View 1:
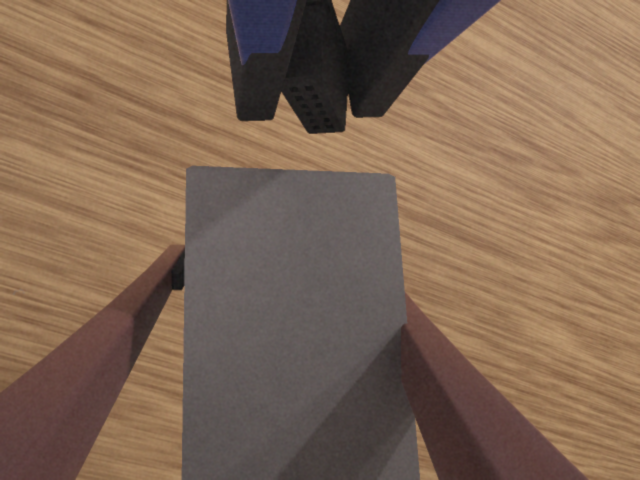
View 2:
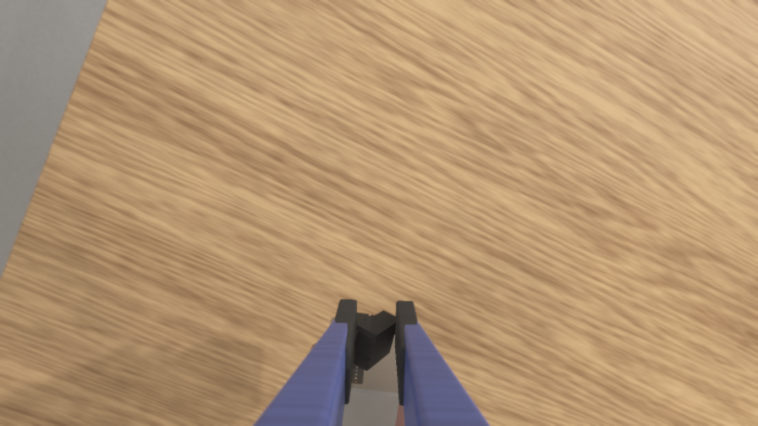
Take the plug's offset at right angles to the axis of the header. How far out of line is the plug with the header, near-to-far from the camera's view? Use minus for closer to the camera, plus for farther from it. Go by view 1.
-8.5 mm
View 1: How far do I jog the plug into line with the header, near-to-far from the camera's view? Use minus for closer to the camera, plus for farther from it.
+8.5 mm
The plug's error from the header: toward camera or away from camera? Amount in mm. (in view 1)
Toward camera, 8.5 mm.
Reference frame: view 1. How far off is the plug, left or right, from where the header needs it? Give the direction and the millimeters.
7.2 mm right
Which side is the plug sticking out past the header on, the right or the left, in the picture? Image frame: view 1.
right
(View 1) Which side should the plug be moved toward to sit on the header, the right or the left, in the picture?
left
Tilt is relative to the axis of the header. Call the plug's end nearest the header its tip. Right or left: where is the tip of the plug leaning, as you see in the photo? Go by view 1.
left
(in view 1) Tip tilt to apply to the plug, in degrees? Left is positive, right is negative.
-7°
